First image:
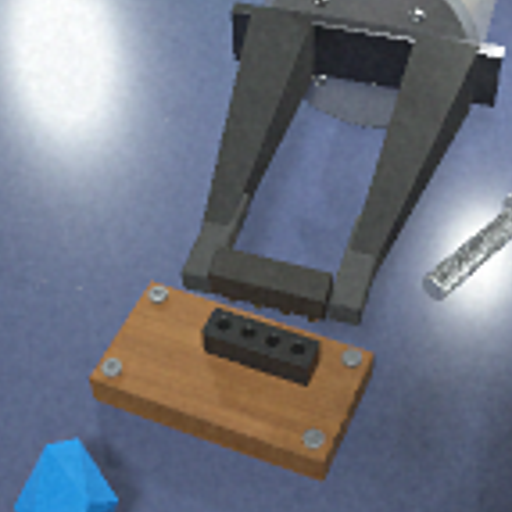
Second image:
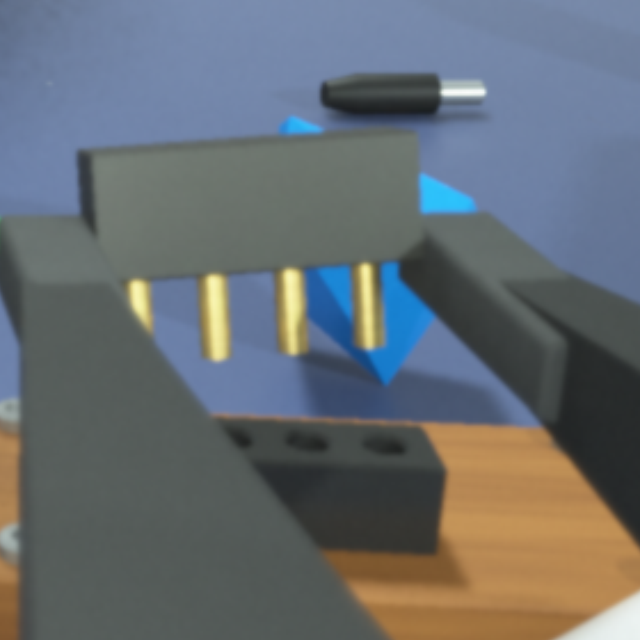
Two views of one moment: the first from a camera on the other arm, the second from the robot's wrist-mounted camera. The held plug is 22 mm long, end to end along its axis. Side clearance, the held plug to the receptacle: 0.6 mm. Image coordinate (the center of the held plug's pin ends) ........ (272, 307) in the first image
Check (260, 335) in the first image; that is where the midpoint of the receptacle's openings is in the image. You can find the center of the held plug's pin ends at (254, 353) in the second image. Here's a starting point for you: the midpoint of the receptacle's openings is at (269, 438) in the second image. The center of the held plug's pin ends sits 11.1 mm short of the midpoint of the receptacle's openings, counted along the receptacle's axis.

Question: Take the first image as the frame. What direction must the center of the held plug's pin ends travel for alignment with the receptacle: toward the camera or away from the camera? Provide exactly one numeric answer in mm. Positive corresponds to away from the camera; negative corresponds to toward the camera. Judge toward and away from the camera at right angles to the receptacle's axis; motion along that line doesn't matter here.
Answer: -1

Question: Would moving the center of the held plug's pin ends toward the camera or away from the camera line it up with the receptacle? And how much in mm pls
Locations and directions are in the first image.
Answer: toward, 1 mm

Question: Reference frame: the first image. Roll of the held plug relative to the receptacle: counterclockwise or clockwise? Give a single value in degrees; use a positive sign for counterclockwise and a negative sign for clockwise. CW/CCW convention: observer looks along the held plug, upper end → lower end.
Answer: 7

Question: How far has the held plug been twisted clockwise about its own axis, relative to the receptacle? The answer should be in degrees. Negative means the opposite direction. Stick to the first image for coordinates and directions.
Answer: -7

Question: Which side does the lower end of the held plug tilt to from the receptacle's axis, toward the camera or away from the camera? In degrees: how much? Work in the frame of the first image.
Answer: away, 14°

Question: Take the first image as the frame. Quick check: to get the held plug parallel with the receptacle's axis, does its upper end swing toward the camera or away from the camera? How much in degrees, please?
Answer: away, 14°
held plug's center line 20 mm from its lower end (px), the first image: (270, 276)
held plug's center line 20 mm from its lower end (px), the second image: (244, 163)
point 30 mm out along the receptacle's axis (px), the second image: (293, 174)
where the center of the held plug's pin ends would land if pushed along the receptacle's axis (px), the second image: (246, 450)
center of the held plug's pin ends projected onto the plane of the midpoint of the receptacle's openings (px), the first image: (273, 331)
